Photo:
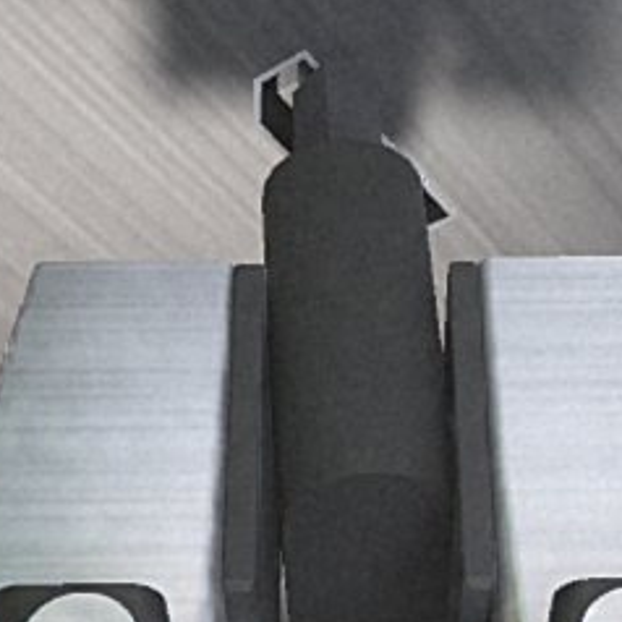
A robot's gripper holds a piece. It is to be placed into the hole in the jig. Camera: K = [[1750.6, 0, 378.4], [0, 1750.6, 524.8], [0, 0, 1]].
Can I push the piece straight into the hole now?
No. Tilt the piece's back end 5.0 degrees to the left, pivoting on its tip. Twist it 35.7 degrees anticlockwise, as seen from its back end. Move the piece 1 mm to the right and 1 mm further from the camera. Then push it straight in.

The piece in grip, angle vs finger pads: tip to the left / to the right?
left

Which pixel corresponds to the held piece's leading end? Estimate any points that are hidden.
(334, 153)

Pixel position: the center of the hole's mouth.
(346, 158)

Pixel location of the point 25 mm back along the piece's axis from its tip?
(362, 512)

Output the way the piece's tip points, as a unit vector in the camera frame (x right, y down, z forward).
[-0.07, -0.83, 0.55]

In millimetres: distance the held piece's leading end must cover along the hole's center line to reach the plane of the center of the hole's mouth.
1 mm

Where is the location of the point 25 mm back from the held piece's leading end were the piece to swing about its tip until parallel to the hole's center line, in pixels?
(319, 504)

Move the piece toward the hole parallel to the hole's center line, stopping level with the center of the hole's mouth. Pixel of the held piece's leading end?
(334, 146)
